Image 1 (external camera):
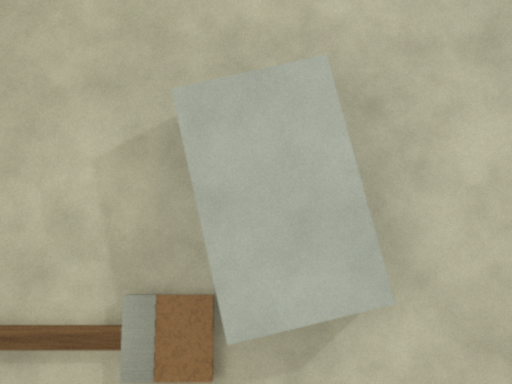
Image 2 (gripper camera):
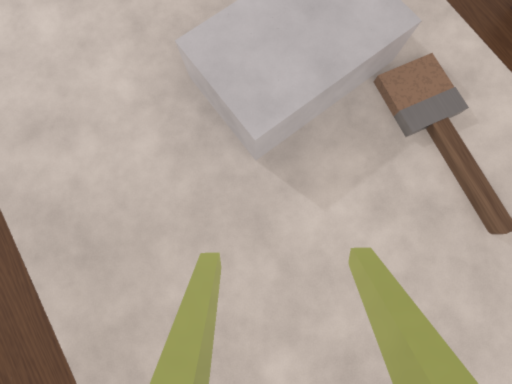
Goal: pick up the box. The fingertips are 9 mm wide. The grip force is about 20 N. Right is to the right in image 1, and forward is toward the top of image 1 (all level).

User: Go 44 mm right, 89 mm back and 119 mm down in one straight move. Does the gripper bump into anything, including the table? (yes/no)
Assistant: no
